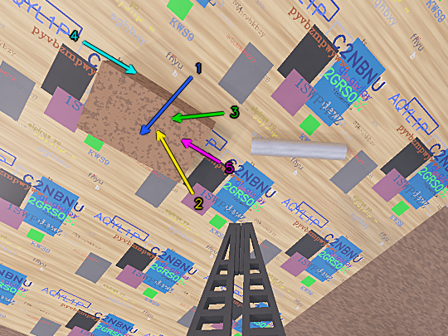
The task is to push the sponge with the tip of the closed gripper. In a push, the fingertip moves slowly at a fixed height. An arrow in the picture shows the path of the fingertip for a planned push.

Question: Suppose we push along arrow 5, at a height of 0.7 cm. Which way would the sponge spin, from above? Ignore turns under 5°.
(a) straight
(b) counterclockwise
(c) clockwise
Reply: a
